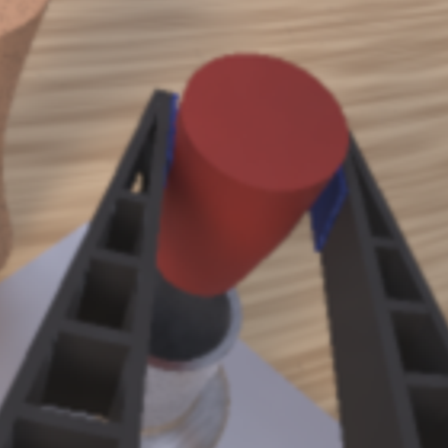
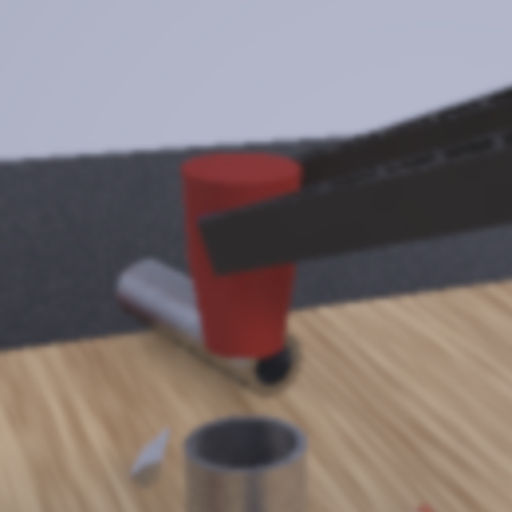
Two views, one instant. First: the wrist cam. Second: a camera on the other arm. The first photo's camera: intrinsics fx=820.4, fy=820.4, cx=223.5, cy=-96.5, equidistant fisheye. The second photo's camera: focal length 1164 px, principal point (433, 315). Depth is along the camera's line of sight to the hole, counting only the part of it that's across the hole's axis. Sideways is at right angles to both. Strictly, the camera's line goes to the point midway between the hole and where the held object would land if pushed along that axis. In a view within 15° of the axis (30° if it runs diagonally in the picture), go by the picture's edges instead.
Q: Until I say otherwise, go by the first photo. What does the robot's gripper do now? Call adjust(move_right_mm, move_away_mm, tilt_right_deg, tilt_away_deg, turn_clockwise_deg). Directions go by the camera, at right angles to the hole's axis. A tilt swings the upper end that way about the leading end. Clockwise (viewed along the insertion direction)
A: adjust(0.1, 0.1, 0, 0, 0)
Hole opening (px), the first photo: (173, 307)
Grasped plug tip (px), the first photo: (201, 251)
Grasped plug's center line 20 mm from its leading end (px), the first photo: (229, 195)
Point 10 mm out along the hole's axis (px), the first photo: (183, 288)
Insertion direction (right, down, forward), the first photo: [-0.25, 0.78, 0.58]
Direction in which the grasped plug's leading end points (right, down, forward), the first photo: [-0.25, 0.78, 0.58]
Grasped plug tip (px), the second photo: (244, 343)
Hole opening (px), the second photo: (245, 442)
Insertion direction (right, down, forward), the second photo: [-0.04, 0.93, 0.37]
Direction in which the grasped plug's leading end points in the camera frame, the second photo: [-0.04, 0.93, 0.37]
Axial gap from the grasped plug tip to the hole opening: 26.1 mm
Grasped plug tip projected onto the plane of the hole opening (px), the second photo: (246, 442)
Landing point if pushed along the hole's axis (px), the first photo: (173, 308)
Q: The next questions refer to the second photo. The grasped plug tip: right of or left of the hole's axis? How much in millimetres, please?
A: 0.1 mm right
